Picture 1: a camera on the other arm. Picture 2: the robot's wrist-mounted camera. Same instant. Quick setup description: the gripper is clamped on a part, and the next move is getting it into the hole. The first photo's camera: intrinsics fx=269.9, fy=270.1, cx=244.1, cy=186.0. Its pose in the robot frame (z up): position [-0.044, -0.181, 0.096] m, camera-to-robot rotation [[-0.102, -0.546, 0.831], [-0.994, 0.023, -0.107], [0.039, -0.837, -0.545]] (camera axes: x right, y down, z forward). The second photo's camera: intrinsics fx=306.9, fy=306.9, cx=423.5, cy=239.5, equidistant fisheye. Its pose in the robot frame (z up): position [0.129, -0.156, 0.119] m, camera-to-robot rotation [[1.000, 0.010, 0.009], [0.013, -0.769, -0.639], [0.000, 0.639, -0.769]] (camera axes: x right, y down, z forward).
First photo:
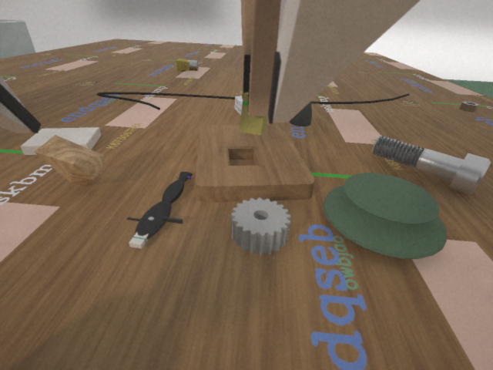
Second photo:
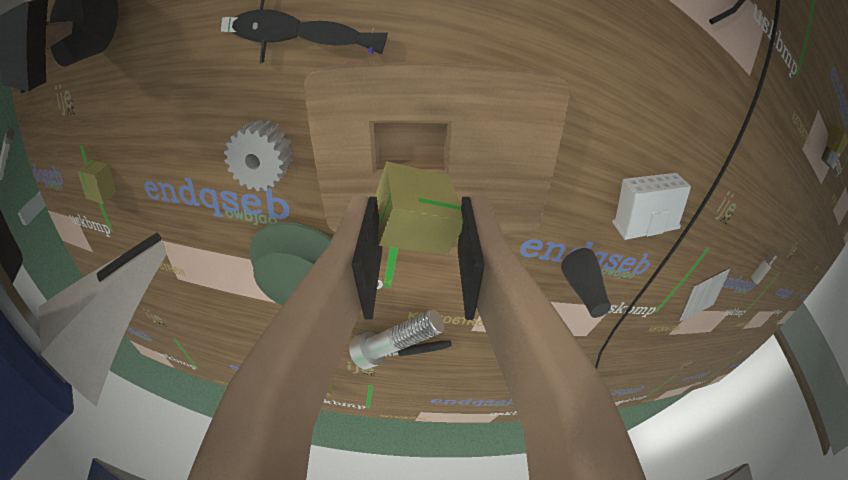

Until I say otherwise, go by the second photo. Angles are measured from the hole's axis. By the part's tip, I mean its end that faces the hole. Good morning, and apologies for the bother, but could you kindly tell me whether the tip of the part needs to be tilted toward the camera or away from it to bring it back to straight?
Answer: Away
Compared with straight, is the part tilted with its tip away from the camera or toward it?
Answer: It's tilted with its tip toward the camera.
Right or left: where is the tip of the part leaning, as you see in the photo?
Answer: left
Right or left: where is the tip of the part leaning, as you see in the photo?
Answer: left
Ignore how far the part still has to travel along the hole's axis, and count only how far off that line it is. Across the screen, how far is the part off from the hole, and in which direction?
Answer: 2 mm to the right
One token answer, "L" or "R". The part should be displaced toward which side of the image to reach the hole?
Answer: L
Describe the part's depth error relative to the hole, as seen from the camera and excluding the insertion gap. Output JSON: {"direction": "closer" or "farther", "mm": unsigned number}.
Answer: {"direction": "farther", "mm": 6}
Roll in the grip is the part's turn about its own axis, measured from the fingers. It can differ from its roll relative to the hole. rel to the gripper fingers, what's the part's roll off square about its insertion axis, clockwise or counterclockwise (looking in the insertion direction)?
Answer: clockwise
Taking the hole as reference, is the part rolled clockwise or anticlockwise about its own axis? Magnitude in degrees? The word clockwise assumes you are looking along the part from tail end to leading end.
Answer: Clockwise, 19 degrees
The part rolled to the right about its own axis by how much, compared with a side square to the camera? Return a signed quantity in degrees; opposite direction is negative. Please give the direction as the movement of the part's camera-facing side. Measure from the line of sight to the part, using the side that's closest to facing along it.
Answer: +30
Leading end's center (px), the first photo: [253, 130]
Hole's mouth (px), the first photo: [242, 155]
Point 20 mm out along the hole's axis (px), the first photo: [244, 127]
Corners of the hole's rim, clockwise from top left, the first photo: [228, 147], [254, 146], [259, 164], [230, 164]
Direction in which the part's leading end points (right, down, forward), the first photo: [-0.12, 0.91, 0.39]
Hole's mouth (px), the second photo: [410, 148]
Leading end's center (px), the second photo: [411, 185]
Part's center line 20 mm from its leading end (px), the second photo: [420, 225]
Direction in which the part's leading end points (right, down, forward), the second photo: [-0.16, -0.70, 0.69]
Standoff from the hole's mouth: 17 mm
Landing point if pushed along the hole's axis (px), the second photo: [413, 163]
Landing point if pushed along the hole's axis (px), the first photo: [251, 154]
